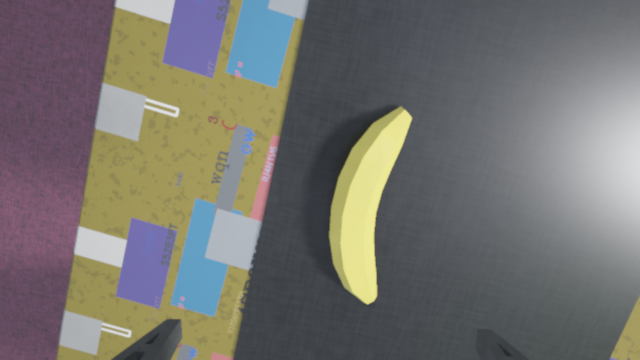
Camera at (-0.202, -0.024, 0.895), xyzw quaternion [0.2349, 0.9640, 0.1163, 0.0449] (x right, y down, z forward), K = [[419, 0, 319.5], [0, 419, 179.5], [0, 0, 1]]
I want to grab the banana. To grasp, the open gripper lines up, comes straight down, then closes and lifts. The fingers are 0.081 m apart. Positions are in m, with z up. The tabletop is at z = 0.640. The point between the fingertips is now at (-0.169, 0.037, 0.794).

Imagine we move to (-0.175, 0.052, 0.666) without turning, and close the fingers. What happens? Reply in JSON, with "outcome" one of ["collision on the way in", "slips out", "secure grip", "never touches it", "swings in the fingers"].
{"outcome": "never touches it"}

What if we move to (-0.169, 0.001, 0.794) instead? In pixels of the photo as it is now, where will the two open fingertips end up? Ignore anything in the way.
(107, 217) and (420, 225)

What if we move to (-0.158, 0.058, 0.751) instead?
(225, 317) and (434, 324)

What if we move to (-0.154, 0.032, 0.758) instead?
(174, 276) and (398, 282)

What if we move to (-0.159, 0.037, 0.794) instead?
(151, 342) and (441, 352)
